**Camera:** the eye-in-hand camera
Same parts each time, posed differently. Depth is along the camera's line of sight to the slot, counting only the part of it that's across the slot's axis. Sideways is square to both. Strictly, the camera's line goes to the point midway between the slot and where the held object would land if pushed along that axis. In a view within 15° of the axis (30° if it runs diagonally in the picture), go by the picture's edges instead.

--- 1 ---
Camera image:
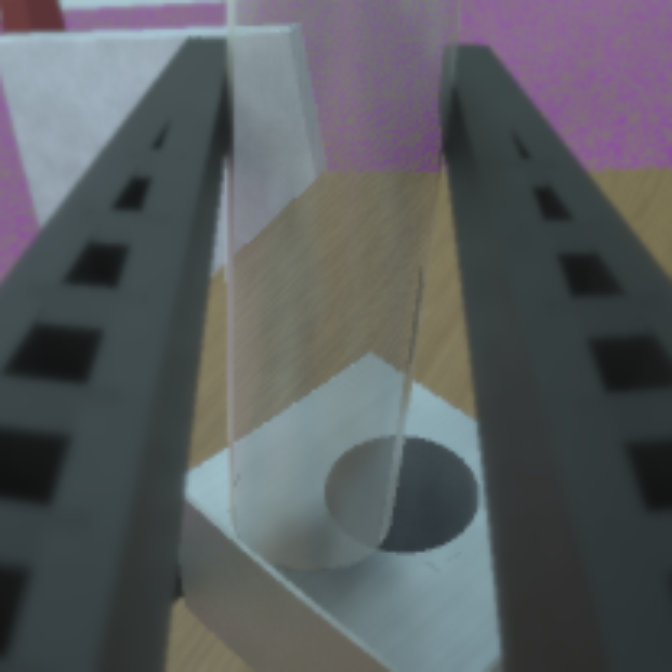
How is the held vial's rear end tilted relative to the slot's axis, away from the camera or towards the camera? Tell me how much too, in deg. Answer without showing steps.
Away, 0.9°
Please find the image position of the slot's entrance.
[402, 491]
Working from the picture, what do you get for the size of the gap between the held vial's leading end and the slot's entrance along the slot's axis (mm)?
6 mm

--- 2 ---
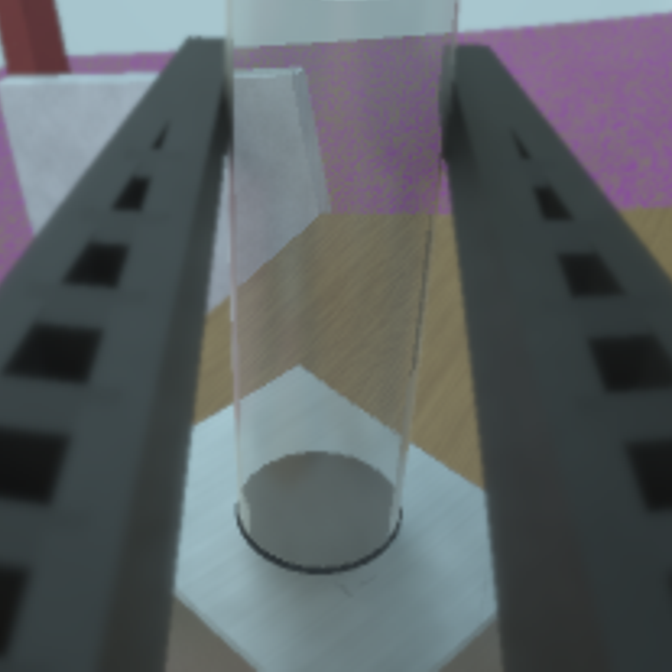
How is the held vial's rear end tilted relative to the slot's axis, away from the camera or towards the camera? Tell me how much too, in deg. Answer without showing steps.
Towards, 2.7°
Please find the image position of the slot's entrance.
[318, 510]
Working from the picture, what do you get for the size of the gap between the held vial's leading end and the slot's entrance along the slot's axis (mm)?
1 mm

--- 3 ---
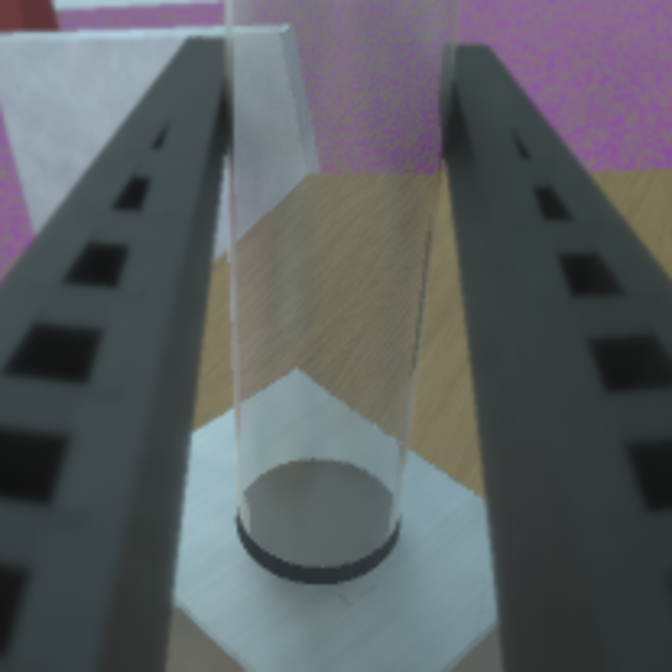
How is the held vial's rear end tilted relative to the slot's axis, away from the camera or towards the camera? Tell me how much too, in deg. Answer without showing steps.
0.0°
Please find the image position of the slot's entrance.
[318, 519]
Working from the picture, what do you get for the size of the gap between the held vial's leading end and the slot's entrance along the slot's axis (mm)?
3 mm

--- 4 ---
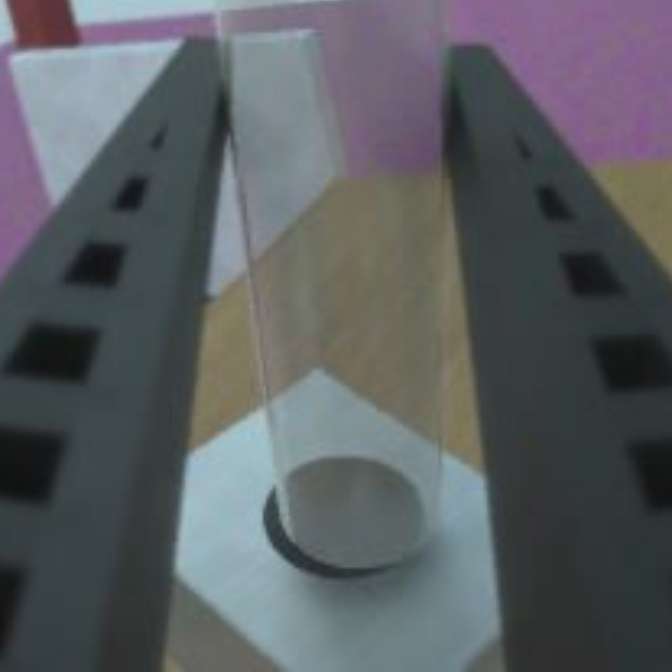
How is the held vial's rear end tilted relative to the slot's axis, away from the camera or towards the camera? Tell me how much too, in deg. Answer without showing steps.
0.0°
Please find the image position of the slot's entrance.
[343, 514]
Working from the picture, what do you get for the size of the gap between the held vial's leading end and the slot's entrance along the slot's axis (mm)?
5 mm

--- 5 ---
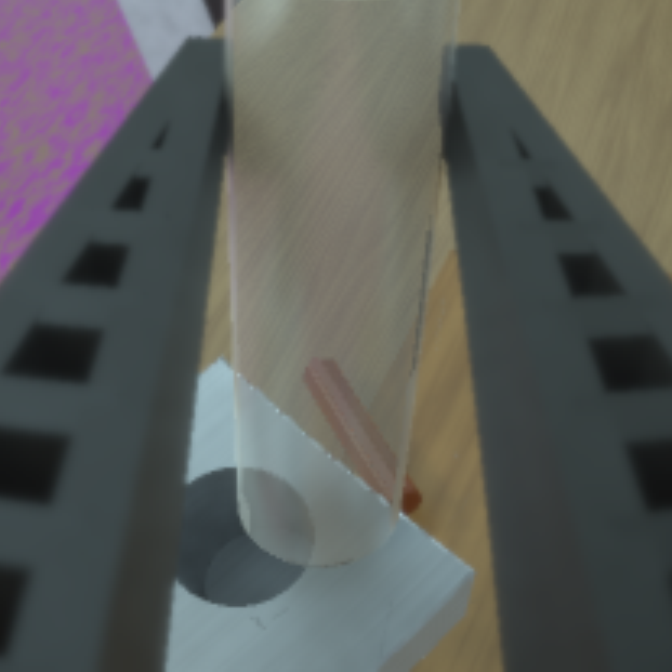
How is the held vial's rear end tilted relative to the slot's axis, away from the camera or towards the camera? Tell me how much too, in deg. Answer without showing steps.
Away, 15.6°
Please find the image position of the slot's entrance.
[236, 535]
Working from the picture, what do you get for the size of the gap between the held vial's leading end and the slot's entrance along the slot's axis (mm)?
10 mm

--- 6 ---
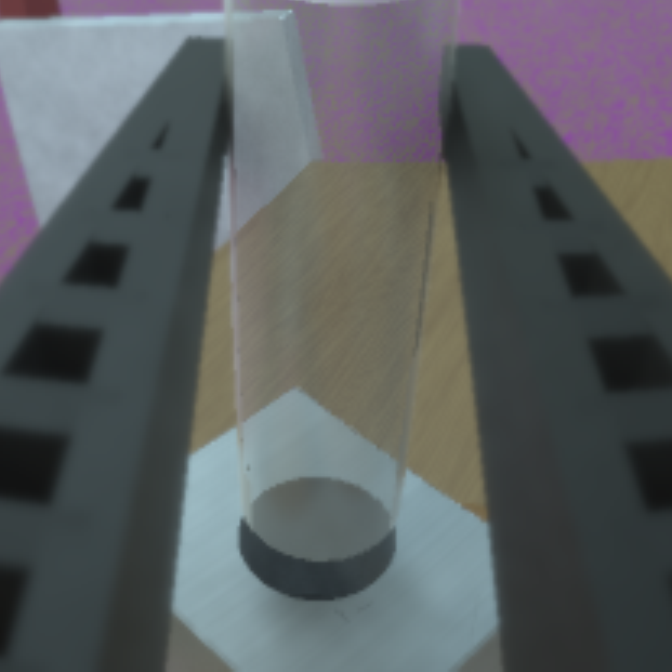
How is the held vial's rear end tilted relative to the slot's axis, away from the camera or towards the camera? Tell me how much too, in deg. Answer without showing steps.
0.0°
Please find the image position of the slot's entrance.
[317, 536]
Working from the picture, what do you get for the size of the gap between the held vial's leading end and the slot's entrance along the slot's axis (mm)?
9 mm

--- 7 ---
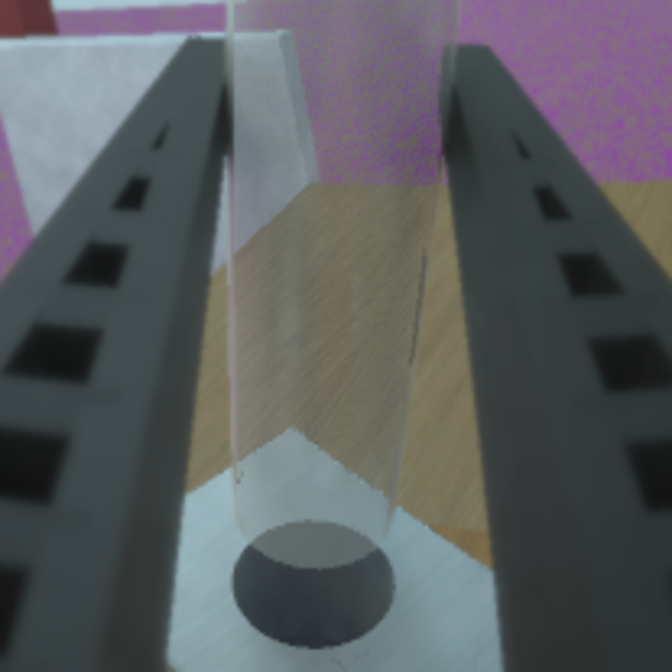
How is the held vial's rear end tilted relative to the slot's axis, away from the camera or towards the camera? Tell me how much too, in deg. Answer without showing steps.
Away, 0.3°
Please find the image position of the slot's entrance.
[313, 581]
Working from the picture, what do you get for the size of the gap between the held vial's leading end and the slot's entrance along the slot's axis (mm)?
10 mm

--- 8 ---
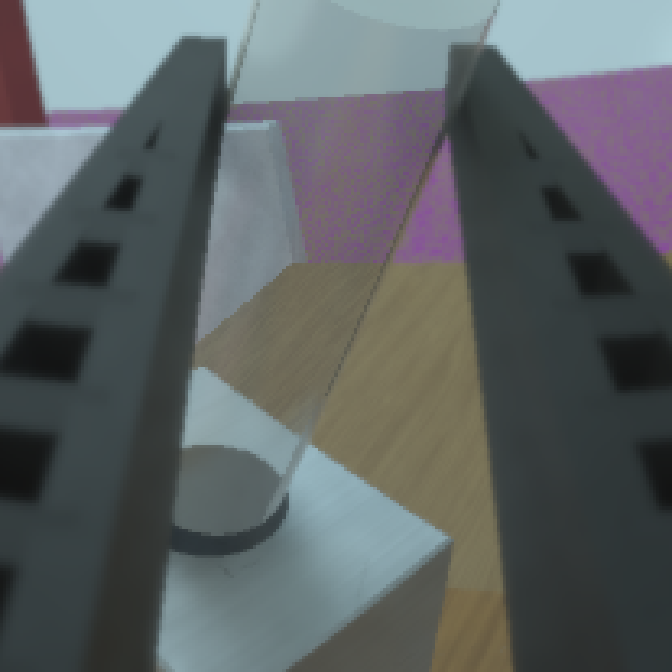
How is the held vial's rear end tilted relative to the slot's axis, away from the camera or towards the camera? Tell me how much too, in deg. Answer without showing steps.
Towards, 11.2°
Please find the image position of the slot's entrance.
[209, 498]
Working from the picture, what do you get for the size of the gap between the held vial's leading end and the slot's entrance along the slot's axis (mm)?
5 mm
